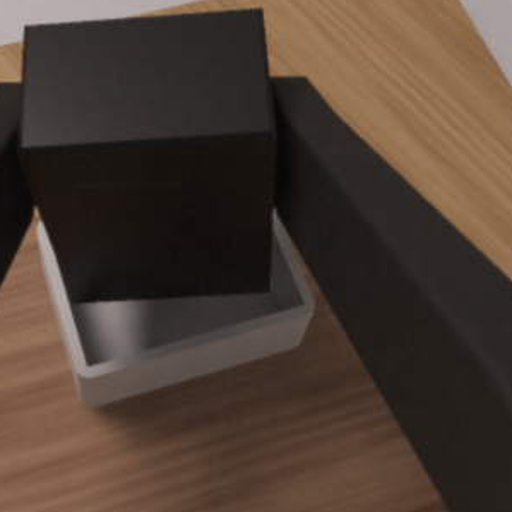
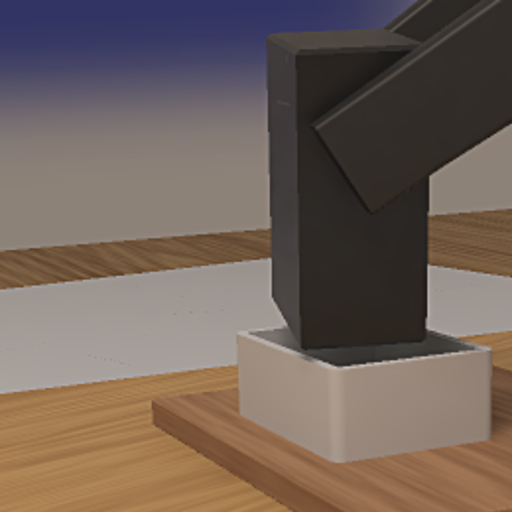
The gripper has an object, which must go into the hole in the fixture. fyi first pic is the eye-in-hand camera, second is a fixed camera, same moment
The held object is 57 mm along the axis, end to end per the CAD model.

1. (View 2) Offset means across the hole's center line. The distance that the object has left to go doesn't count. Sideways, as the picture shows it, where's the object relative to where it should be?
Too far left

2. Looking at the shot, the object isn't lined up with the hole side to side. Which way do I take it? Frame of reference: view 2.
Right

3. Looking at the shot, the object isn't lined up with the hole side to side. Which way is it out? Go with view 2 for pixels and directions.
Left

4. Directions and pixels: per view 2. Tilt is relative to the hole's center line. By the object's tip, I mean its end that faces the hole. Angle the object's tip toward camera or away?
toward

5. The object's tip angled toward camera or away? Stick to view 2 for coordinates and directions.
away

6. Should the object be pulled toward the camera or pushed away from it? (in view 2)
pushed

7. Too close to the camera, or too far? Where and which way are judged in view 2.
Too close.

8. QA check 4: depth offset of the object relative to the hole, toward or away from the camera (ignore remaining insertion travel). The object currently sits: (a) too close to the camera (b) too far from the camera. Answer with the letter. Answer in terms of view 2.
a
